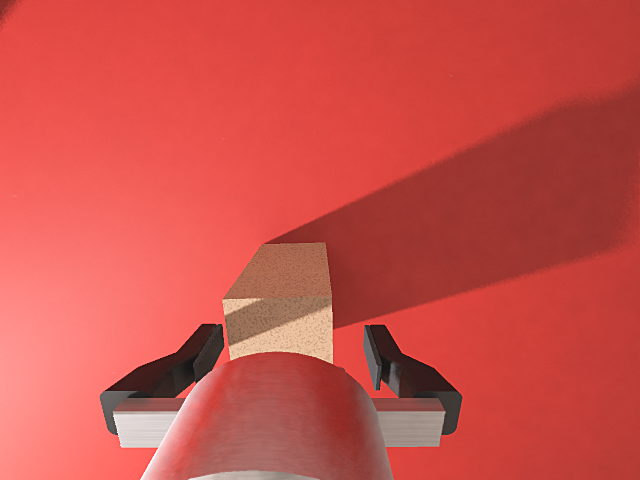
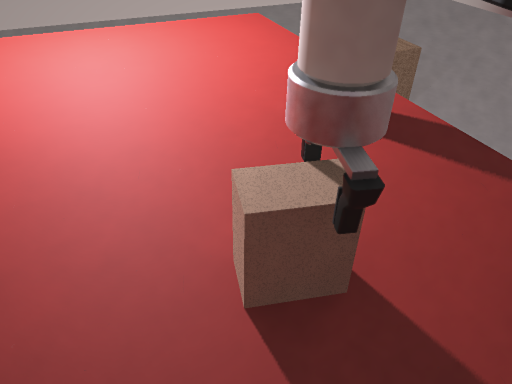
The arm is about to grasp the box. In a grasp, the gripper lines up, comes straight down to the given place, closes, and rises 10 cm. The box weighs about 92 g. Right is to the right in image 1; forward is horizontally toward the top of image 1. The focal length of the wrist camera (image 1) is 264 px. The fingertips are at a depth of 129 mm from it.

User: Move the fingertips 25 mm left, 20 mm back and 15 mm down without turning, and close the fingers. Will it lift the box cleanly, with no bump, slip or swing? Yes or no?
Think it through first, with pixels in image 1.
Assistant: Open fingertips: (192, 349) and (313, 350)
Their height above the table: 73 mm
Way in: a finger hits the box at (317, 362).
Answer: No
